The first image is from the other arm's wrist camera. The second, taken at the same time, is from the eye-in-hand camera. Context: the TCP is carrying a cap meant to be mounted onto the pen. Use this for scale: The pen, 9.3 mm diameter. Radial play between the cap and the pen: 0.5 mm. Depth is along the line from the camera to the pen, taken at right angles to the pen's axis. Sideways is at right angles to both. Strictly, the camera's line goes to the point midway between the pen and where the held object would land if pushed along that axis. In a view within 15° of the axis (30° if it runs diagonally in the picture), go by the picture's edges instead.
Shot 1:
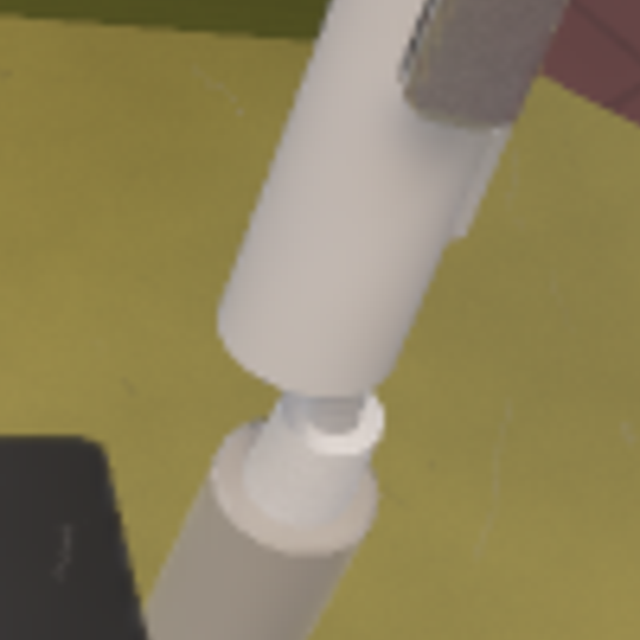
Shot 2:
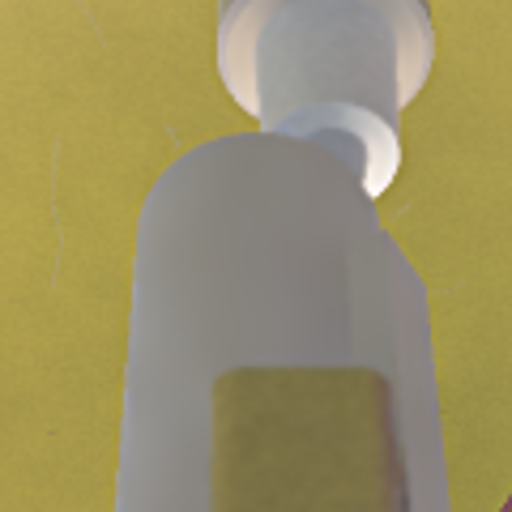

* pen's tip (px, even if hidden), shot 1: [356, 365]
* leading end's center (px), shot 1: [305, 336]
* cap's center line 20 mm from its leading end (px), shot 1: [377, 155]
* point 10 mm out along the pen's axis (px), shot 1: [392, 294]
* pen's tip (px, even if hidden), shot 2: [334, 231]
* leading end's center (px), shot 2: [259, 238]
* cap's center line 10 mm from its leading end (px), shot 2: [259, 326]
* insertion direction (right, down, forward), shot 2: [-0.01, -0.68, 0.73]
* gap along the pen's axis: 1 mm
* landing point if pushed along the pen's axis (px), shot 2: [258, 224]
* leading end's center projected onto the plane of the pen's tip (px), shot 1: [301, 345]
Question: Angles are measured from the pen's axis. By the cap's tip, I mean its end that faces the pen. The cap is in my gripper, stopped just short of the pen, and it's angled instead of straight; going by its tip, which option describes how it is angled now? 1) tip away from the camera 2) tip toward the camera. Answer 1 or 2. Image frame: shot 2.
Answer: 1
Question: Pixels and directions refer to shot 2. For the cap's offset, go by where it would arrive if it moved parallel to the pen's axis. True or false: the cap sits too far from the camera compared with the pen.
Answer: False
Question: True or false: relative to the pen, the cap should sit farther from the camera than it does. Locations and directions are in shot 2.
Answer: True
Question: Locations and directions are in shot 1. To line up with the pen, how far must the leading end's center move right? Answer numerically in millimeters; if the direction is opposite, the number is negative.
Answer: 5
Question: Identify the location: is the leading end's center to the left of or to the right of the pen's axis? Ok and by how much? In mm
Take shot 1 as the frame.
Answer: left, 5 mm
